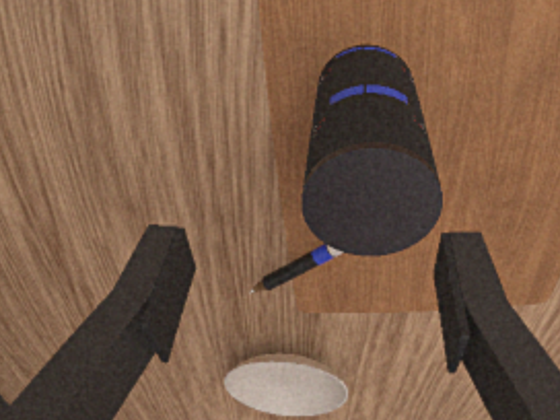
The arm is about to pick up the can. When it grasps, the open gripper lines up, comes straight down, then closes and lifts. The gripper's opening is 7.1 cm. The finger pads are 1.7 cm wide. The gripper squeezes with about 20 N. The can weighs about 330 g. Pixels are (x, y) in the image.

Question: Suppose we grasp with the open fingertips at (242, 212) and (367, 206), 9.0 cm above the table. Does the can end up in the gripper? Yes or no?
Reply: No
